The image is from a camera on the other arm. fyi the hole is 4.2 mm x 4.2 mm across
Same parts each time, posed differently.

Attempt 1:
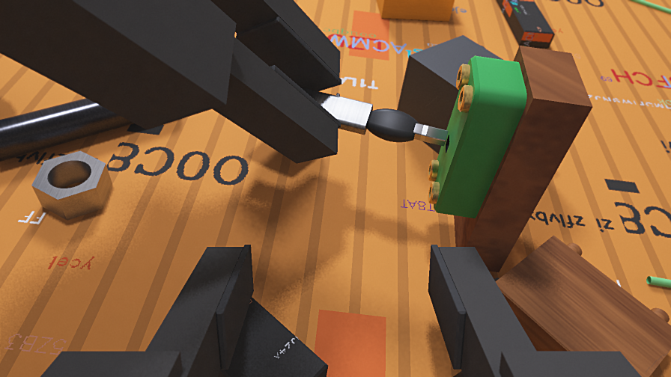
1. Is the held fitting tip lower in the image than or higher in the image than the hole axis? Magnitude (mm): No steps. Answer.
higher, 1 mm
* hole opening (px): [447, 144]
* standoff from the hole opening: 1 mm

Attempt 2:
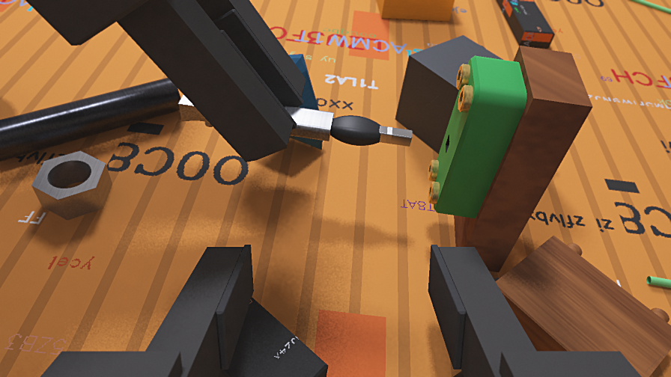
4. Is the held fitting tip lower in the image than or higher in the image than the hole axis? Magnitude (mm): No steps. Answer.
0 mm
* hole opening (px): [447, 144]
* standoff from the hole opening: 11 mm
